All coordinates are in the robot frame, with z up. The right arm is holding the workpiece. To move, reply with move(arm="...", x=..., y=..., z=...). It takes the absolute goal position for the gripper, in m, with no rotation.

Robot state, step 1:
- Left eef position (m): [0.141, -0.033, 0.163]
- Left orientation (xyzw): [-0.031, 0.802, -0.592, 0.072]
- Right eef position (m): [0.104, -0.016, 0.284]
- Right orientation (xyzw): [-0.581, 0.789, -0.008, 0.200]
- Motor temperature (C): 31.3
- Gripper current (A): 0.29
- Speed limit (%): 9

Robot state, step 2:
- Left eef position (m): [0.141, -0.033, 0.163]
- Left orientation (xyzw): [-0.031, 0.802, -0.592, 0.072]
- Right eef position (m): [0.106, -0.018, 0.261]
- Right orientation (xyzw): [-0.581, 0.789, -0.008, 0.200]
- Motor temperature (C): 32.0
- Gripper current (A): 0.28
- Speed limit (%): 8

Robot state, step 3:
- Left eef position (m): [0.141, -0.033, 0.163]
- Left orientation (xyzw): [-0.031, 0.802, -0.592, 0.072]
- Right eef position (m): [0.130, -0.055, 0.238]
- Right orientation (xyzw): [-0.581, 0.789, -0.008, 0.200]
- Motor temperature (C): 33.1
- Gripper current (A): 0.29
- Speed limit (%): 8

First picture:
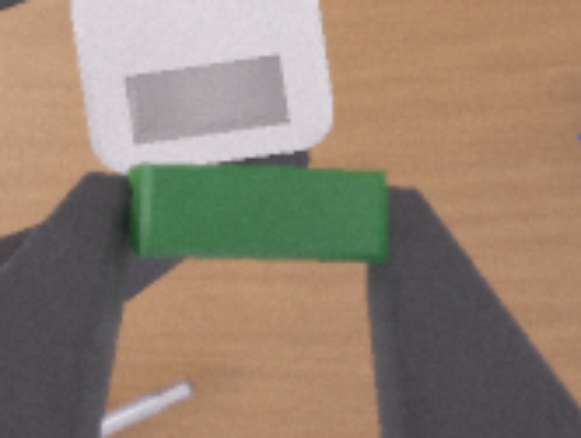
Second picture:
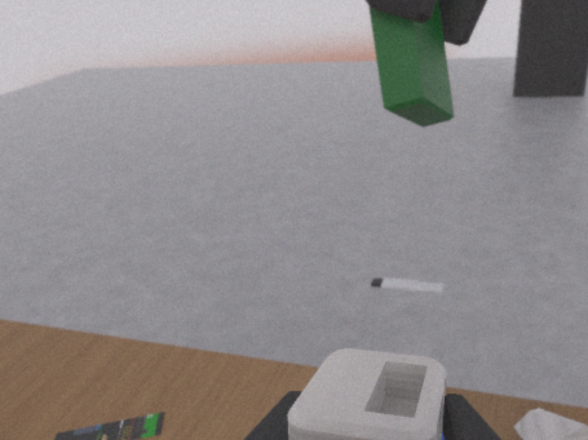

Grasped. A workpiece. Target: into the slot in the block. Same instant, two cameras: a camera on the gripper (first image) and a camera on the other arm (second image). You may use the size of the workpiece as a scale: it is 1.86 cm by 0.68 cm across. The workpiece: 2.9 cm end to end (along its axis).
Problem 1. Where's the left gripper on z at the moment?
0.163

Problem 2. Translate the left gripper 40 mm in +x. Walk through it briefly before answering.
Now at [0.141, -0.033, 0.163]
Move by [0.040, 0.000, 0.000]
x: 0.141 + 0.040 = 0.181
y: -0.033 + 0.000 = -0.033
z: 0.163 + 0.000 = 0.163
Answer: move(arm="left", x=0.181, y=-0.033, z=0.163)
